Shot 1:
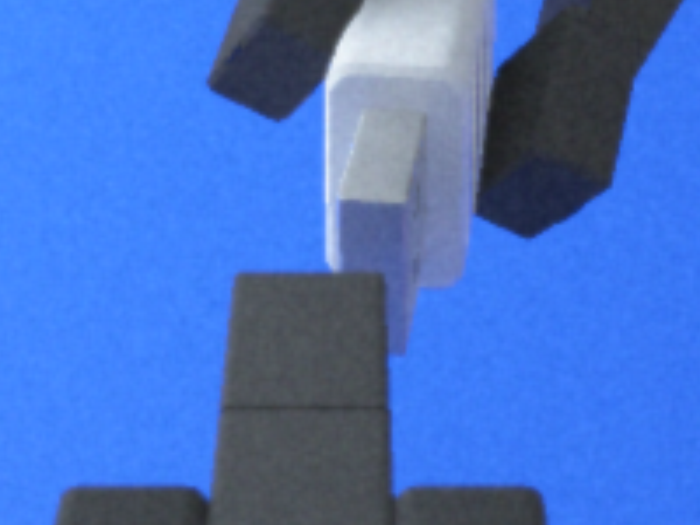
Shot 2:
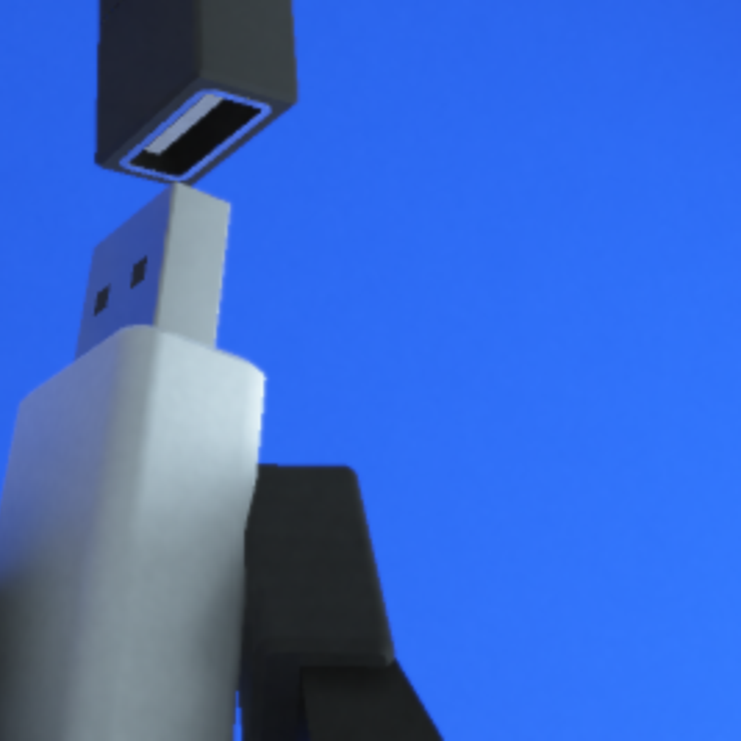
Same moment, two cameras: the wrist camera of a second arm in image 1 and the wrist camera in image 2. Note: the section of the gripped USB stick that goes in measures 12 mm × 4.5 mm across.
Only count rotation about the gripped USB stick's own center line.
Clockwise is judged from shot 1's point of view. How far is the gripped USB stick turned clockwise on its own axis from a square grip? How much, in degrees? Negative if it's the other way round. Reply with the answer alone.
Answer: -29

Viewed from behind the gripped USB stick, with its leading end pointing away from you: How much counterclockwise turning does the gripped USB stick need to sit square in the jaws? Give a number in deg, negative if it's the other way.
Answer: +29

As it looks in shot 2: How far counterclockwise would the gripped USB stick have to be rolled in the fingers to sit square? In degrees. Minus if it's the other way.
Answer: +29

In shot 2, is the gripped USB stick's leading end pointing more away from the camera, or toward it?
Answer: Away
